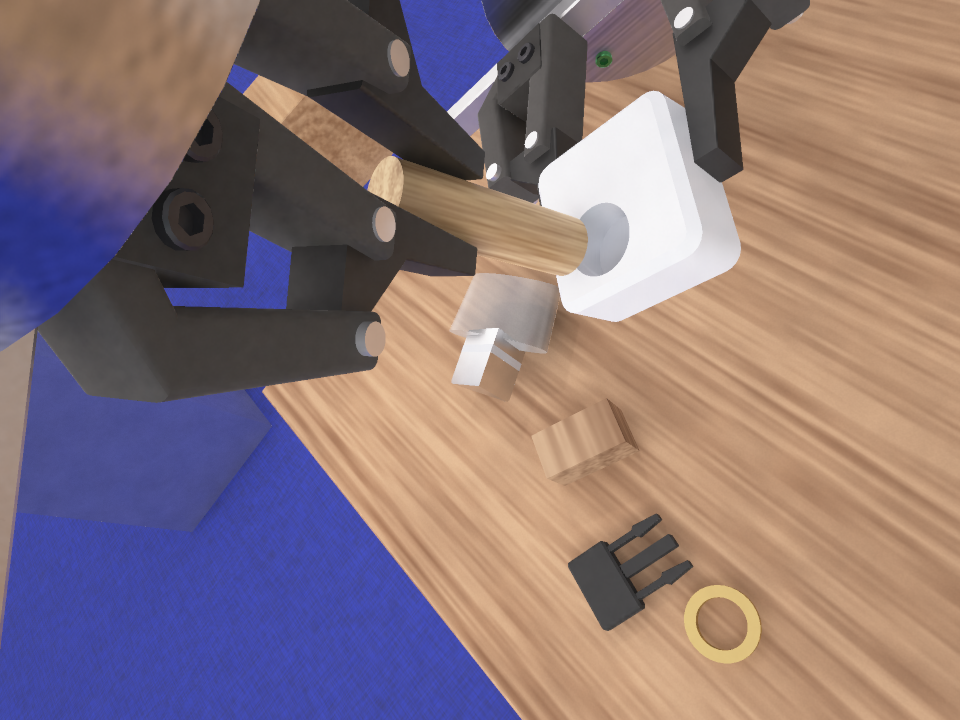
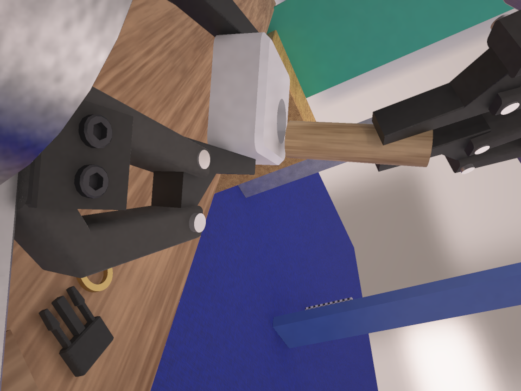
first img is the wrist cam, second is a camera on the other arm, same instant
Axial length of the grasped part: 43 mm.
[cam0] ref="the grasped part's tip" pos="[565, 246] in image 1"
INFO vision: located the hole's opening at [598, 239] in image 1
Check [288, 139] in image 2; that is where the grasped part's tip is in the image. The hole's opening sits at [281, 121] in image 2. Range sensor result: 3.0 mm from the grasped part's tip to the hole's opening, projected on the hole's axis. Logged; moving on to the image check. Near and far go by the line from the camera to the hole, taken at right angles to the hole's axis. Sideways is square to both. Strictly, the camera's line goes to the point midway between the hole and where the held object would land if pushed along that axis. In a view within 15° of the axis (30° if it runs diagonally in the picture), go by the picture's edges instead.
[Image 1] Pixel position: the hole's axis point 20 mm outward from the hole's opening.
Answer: [529, 216]

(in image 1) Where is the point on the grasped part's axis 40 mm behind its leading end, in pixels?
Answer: [399, 197]

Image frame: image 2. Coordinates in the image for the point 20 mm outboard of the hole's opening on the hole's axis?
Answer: [341, 121]

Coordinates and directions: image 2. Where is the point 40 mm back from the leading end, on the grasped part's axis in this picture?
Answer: [417, 146]

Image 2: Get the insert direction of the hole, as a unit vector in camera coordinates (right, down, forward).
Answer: [-0.96, -0.06, 0.26]

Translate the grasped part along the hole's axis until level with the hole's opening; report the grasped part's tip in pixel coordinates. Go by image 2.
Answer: [280, 139]

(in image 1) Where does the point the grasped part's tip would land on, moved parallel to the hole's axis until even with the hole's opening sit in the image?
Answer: [575, 249]

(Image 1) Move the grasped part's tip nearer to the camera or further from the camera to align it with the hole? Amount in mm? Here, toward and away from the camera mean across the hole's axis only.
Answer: Nearer, 5.3 mm

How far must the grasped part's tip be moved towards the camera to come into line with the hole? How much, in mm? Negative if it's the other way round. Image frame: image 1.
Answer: 5.3

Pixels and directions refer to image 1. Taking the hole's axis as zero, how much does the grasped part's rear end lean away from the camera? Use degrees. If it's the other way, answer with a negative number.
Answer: 3

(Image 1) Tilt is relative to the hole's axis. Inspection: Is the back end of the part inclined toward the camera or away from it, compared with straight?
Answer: The back end is inclined 3° away from the camera.

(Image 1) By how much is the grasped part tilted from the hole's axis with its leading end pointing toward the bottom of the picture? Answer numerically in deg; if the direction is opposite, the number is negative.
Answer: -1

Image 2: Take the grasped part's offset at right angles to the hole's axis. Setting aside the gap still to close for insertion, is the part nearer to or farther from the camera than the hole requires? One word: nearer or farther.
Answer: nearer

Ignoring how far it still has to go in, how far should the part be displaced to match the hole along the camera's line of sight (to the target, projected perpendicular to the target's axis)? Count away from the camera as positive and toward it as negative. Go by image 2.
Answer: +2.2 mm

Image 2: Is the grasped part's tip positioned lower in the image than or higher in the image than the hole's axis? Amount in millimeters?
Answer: Lower, 5.9 mm

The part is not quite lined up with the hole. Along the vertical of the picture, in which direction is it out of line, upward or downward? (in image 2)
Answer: Downward
